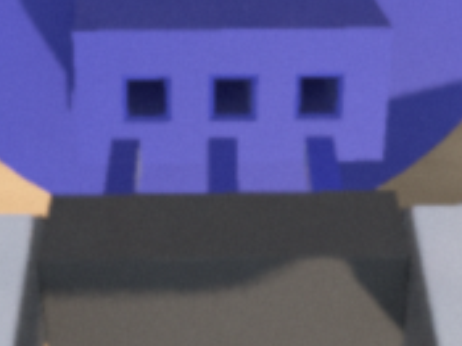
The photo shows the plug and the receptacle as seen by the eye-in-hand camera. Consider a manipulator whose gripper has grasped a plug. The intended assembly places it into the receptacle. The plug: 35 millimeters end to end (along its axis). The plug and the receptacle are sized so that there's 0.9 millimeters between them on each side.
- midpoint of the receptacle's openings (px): (233, 97)
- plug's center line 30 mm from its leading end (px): (223, 284)
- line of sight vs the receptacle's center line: 20.5°
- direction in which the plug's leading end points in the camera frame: [0.00, -0.58, 0.82]
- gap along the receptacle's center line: 19 mm
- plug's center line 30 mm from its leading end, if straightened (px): (242, 261)
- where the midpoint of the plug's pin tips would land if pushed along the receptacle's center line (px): (213, 98)
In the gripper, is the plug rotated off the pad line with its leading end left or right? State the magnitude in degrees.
right, 0.3°
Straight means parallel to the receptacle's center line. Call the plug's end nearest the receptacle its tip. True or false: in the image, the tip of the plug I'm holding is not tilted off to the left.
True
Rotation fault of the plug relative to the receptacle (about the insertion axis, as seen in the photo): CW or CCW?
CCW
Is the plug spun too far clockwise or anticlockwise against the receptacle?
anticlockwise
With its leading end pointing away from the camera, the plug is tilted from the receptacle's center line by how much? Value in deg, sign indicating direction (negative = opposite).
-4.4
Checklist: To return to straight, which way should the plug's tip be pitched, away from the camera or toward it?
The tip should be pitched 4.4° away from the camera.
